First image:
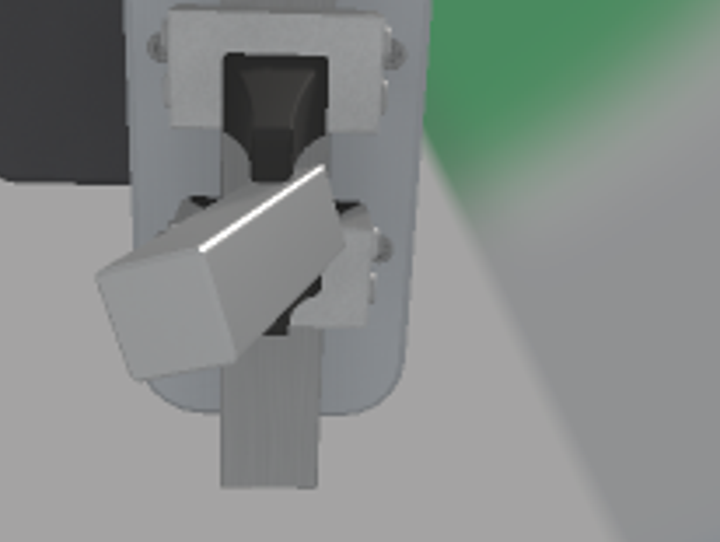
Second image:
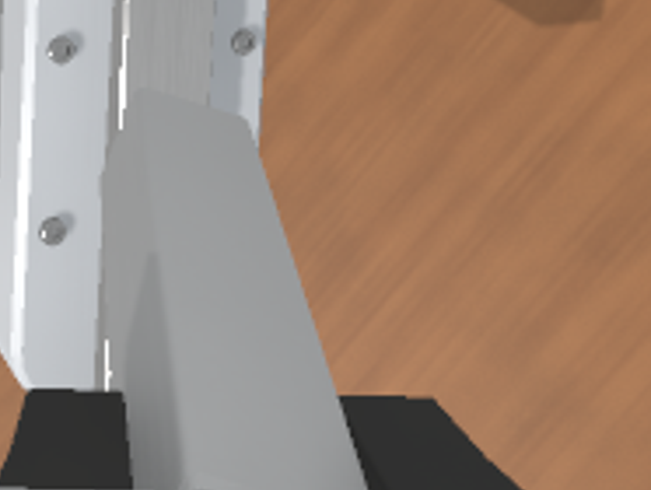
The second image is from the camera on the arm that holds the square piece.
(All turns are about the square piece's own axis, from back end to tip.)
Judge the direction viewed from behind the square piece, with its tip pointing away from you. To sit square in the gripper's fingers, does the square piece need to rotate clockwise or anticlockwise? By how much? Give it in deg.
18.6° anticlockwise
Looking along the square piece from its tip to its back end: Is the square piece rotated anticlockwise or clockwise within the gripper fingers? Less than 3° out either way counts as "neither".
Anticlockwise
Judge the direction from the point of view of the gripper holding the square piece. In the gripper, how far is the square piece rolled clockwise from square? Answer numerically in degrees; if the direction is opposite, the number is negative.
18.6
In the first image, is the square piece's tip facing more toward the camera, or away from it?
Toward
